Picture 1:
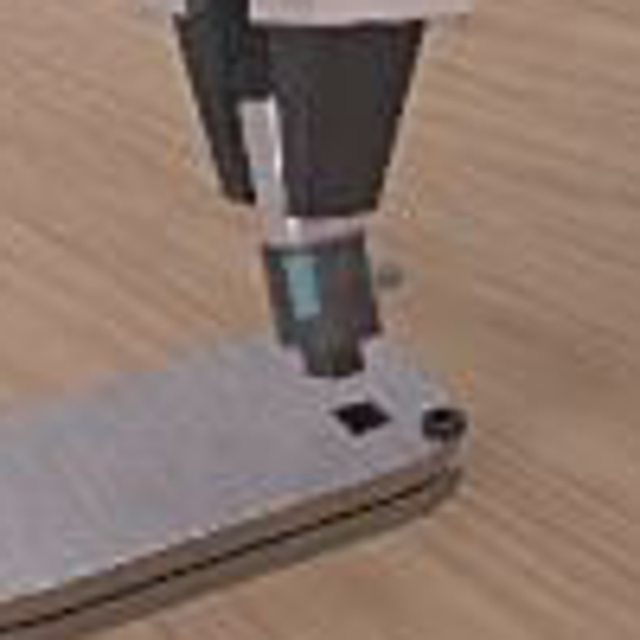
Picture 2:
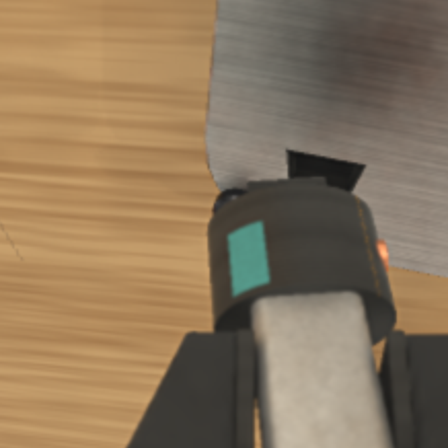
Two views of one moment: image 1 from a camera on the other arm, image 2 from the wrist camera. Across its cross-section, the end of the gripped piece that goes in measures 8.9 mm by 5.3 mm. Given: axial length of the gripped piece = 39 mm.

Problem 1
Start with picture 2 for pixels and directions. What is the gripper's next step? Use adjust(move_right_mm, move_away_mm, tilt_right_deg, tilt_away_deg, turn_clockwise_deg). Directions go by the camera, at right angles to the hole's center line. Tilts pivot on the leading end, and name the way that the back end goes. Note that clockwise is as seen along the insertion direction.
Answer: adjust(3.9, 4.1, -15, -2, 6)
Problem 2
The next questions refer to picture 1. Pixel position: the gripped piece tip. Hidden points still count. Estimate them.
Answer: (337, 373)
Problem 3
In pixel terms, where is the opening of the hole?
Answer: (362, 417)
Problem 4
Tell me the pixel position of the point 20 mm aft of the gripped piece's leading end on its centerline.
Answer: (310, 230)
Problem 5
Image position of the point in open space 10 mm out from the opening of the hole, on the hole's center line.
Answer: (353, 353)
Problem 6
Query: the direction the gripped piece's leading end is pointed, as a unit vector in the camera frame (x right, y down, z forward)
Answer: [0.16, 0.94, 0.32]
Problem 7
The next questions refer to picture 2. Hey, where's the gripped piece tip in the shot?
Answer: (285, 194)
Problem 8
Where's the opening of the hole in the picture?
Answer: (322, 176)
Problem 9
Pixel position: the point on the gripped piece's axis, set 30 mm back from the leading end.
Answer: (319, 418)
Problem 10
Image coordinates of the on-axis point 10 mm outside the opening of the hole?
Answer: (312, 228)
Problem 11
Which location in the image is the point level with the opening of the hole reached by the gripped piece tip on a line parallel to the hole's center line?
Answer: (296, 144)
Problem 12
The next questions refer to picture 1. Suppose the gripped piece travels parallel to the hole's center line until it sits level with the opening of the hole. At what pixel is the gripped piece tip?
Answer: (346, 436)
